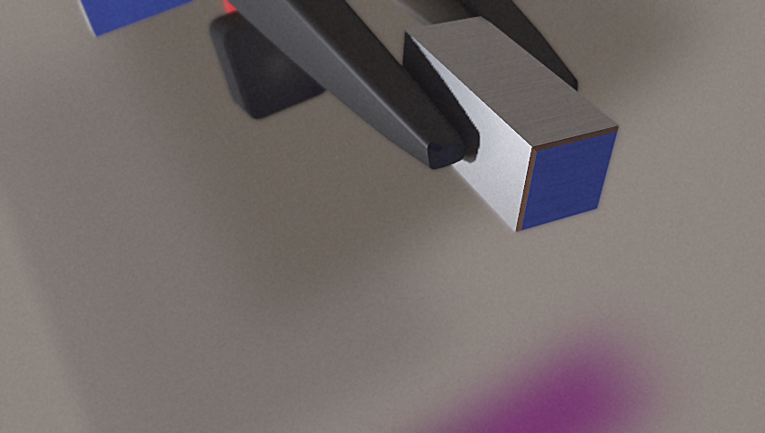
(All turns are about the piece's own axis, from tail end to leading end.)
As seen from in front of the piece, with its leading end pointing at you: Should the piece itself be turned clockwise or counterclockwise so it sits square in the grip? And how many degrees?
Counterclockwise, 13°
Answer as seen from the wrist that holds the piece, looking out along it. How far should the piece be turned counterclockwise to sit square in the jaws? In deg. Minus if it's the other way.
-13
